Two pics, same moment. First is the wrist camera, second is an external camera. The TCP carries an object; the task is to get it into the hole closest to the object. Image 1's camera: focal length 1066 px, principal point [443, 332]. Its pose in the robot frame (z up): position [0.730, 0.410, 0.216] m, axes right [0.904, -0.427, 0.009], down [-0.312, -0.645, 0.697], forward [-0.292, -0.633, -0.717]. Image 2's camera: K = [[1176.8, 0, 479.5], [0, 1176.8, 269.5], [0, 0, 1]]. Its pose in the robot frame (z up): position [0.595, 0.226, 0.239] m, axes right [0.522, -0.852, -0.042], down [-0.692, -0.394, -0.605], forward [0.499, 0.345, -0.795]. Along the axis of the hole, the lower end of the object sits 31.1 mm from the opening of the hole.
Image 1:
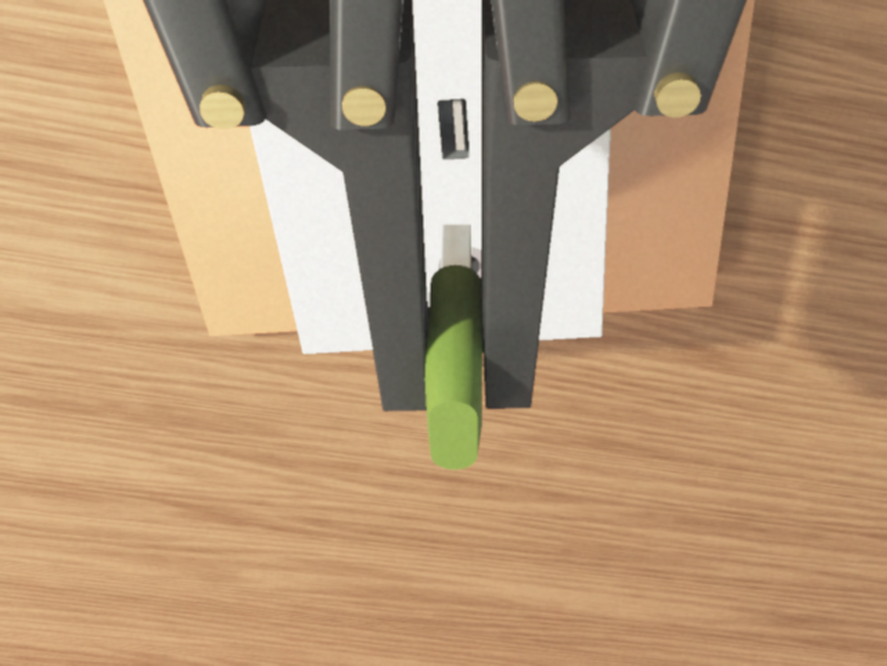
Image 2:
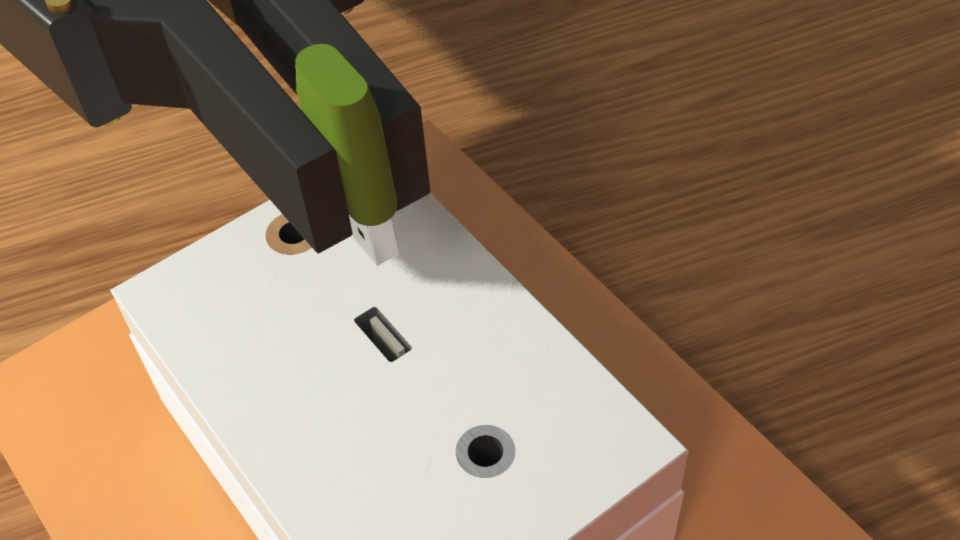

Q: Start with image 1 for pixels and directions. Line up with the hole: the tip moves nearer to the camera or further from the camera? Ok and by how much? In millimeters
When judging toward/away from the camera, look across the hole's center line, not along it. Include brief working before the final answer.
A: Image 1: tip at [457, 252], hole at [453, 130]
Image 2: tip at [369, 237], hole at [382, 334]
Let g be the gap along the axis, d the offset away from image 1's camera, and s the offset to the right in image 1
s ≈ 0.0 mm
In image 1 it looks 19.0 mm out along the axis: 0.55 g + 0.83 d = 19.0
In image 2 it looks 16.1 mm out along the axis: 0.57 g - 0.75 d + 0.32 s = 16.1
Solving: g = 31.2 mm, d = 2.2 mm
Answer: Nearer, 2.2 mm
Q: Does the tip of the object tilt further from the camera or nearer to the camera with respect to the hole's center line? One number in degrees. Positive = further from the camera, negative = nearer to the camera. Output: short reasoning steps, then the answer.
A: If it were straight, the object would be seen about 40° from end-on
It's seen about 40° from end-on
Its back end leans 40 - 40 = 0°
Answer: 0
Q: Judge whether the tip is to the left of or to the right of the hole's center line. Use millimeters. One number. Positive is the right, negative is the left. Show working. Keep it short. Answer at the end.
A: Tip at [457, 252], hole at [453, 130]
Gap along the axis ≈ 31.1 mm
Pushed straight in, it lands at [454, 140]
Its miss has a component of 0.0 px to the right
Scale that way ≈ 5.62 px/mm
Offset = 0.0 / 5.62 = 0.0 mm
Answer: 0.0
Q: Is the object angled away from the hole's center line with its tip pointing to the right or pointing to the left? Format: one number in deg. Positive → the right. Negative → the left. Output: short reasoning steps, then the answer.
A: Tip at [457, 252]
30 mm back along its center line: [454, 393]
If it were straight, that would be at [461, 393]
The difference has a component of 7.0 px to the left
At about 7.27 px/mm, that's 7.0 / 7.27 = 1.0 mm
Its back end leans asin(1.0 / 30) = 2° that way, so its tip points to the right
Answer: +2
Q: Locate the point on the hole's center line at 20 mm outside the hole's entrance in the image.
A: [455, 198]
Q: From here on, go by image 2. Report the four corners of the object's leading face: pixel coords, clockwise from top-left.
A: [339, 222], [362, 209], [400, 254], [376, 267]
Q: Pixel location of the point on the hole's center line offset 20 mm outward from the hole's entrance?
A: [370, 269]
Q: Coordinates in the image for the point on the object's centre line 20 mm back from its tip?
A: [350, 158]
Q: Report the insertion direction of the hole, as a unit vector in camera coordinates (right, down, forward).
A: [0.04, 0.61, 0.79]
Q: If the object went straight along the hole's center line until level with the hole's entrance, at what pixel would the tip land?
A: [388, 341]
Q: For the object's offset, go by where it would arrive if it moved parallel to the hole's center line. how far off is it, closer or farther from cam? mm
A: closer, 2.0 mm
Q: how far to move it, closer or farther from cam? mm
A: farther, 2.0 mm
